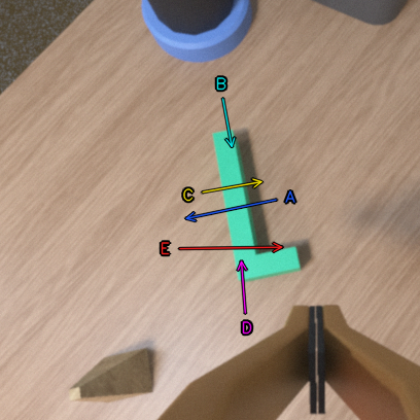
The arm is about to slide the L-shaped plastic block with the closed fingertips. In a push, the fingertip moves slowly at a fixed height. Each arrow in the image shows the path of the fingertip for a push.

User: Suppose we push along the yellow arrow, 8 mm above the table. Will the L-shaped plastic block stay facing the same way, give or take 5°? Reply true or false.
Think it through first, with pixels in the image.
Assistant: The push goes from (202, 192) to (261, 181).
In the image, it goes mostly right.
The center of mass is at (246, 217).
The push's line passes above the center of mass.
Pushing right, above the center of mass, turns it clockwise.
Answer: false
